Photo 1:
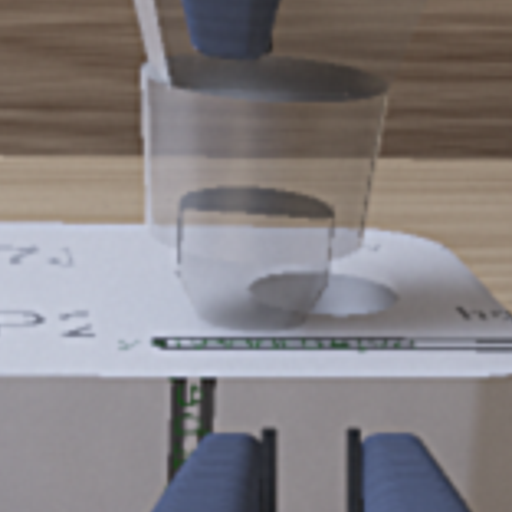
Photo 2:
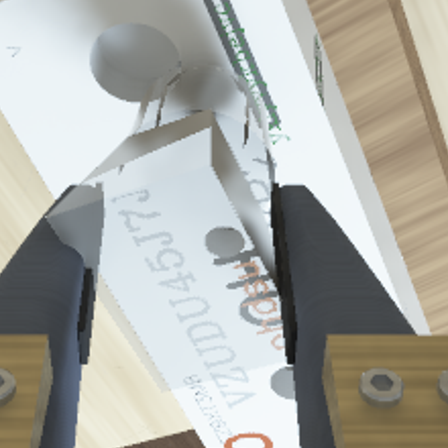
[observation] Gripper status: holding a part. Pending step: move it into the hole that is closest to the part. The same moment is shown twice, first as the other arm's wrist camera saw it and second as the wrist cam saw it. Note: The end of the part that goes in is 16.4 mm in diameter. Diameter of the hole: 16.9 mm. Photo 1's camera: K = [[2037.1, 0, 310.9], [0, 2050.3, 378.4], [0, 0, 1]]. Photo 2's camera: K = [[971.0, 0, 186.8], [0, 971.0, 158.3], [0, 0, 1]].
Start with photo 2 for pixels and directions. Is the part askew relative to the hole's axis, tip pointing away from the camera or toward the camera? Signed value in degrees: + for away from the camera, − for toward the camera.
1
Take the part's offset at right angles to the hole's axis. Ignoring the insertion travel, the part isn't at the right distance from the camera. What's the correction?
Bring it closer to the camera.
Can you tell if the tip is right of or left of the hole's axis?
right
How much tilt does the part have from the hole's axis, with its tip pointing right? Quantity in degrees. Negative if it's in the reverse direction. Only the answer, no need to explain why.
0
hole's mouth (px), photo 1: [323, 292]
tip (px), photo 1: [249, 314]
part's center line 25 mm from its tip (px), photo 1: [265, 81]
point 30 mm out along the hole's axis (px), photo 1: [342, 23]
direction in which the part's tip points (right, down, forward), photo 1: [-0.08, 0.94, 0.32]
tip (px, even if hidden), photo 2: [206, 93]
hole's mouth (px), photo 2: [135, 64]
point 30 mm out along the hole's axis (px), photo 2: [111, 160]
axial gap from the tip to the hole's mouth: 0.4 mm
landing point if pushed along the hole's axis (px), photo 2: [206, 92]
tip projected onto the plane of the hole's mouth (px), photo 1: [249, 318]
